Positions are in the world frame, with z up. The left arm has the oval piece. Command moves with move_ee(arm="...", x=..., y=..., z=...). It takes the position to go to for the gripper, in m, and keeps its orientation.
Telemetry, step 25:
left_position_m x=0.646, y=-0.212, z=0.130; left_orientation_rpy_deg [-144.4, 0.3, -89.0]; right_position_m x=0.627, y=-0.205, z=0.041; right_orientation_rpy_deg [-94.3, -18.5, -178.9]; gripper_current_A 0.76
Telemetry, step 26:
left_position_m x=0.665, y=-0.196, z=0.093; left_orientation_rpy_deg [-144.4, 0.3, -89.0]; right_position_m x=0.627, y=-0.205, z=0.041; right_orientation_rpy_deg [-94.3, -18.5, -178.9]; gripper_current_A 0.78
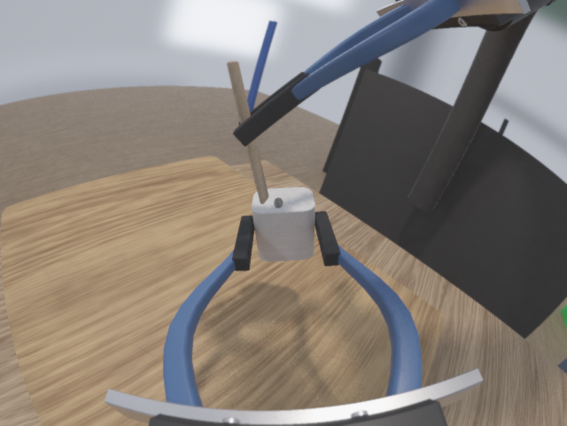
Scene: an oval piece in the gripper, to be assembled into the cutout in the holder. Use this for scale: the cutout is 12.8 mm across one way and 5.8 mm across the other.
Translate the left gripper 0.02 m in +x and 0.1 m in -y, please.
move_ee(arm="left", x=0.685, y=-0.296, z=0.093)
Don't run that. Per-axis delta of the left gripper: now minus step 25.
x=0.019, y=0.016, z=-0.037
